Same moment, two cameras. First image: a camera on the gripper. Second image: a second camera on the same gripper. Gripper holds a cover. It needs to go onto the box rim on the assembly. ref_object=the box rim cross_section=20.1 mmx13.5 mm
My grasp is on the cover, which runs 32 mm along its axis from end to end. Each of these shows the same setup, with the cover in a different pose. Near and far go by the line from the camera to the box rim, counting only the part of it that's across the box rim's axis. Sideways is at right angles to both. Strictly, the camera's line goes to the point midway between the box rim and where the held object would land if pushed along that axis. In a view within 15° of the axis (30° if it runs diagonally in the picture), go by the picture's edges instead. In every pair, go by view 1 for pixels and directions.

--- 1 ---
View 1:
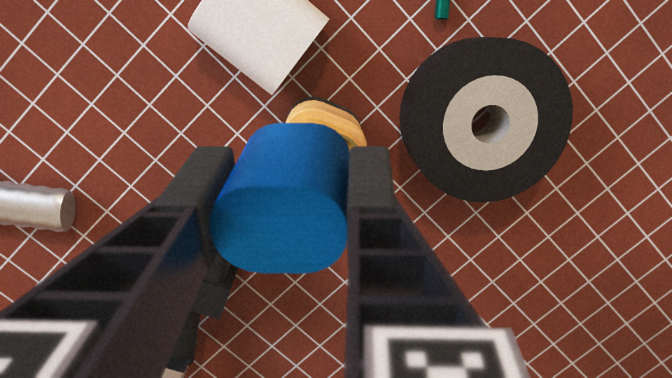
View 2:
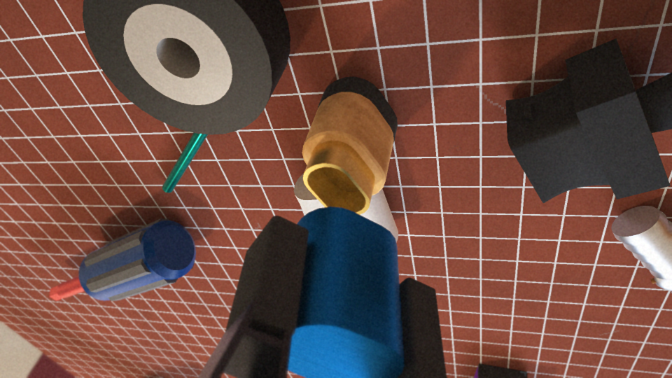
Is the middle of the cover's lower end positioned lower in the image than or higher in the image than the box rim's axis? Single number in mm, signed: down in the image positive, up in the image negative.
-1
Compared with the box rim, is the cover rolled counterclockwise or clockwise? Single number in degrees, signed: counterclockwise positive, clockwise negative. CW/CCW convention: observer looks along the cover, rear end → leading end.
24
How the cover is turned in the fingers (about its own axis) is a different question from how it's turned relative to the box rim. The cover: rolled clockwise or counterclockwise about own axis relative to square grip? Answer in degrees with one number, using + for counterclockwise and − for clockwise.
0
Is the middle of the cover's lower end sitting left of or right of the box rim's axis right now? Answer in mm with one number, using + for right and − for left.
-6
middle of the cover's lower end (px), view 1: [297, 159]
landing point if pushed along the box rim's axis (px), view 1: [300, 148]

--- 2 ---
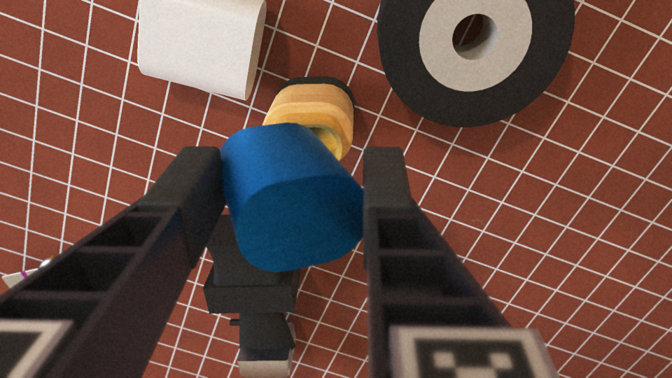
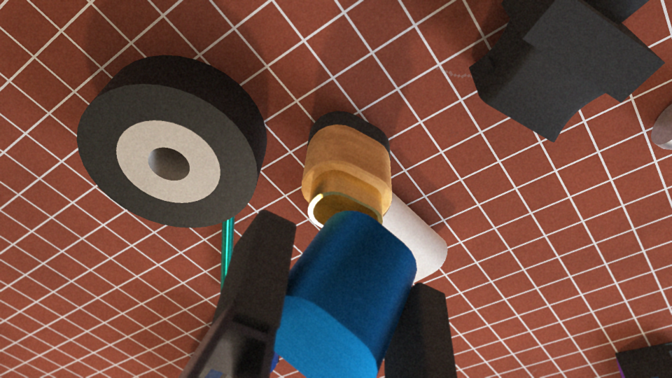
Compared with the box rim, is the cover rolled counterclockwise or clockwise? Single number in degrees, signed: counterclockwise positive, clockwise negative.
-1
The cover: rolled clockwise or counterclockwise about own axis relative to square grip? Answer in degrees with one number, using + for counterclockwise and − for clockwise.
0
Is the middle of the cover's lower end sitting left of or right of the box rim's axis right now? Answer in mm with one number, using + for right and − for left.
-7
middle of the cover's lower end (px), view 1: [271, 162]
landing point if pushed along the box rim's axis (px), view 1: [276, 147]

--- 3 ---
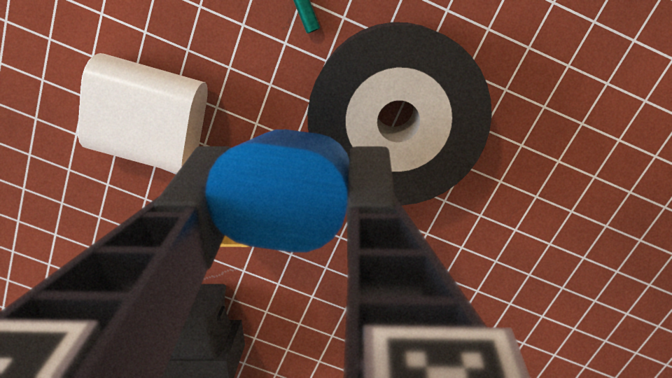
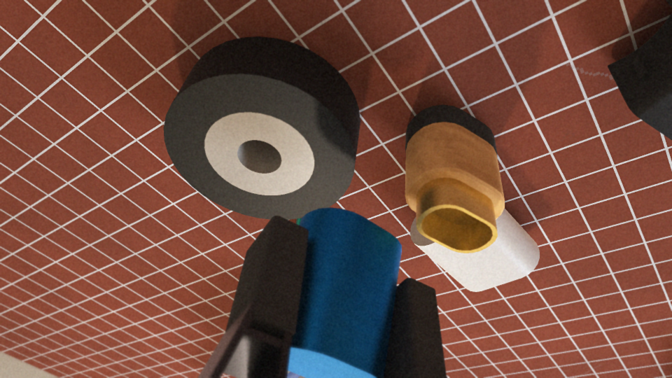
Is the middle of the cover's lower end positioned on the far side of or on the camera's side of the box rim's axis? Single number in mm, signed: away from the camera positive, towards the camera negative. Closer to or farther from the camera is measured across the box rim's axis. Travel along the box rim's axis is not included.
-23
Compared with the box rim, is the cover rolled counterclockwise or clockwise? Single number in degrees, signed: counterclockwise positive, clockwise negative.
-8
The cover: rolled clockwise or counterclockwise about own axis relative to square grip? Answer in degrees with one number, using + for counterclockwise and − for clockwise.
-8
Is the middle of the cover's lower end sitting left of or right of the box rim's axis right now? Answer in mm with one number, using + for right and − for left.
10
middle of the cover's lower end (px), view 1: [298, 170]
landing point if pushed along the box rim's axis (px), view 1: [299, 168]

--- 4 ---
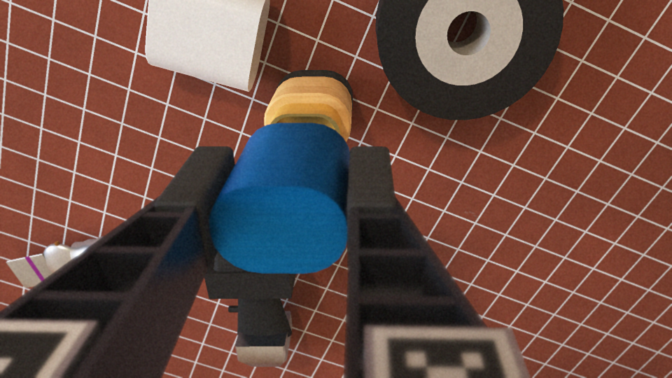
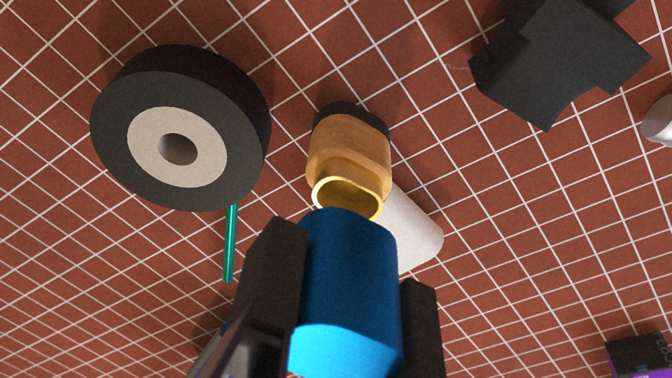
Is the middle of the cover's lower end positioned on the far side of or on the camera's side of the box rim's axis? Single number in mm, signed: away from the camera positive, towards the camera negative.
0
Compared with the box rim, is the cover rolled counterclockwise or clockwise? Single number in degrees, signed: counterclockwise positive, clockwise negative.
0
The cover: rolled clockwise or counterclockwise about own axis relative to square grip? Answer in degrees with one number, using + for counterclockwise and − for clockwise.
0
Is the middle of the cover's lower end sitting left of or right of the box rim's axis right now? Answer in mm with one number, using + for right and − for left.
0
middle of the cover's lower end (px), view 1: [297, 159]
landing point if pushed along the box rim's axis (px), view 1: [304, 136]

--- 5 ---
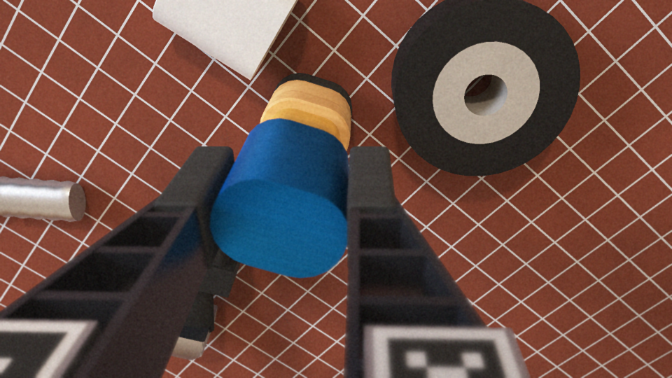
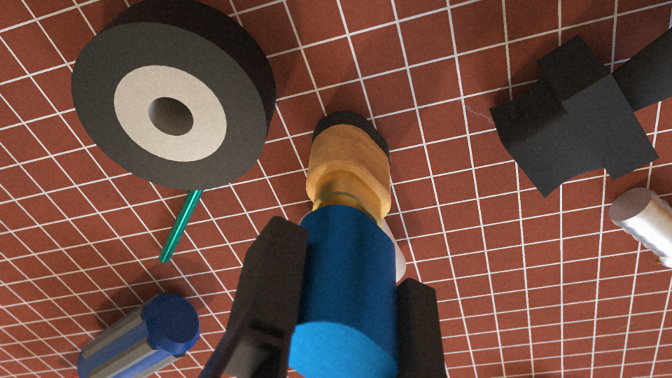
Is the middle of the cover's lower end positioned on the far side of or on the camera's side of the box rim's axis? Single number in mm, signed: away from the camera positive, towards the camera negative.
0
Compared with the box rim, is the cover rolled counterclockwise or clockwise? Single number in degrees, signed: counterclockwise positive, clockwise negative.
-2
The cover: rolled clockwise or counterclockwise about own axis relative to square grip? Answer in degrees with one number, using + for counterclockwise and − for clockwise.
-20
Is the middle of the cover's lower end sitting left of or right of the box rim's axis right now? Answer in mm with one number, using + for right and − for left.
0
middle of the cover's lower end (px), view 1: [296, 160]
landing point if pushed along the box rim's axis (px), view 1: [299, 147]
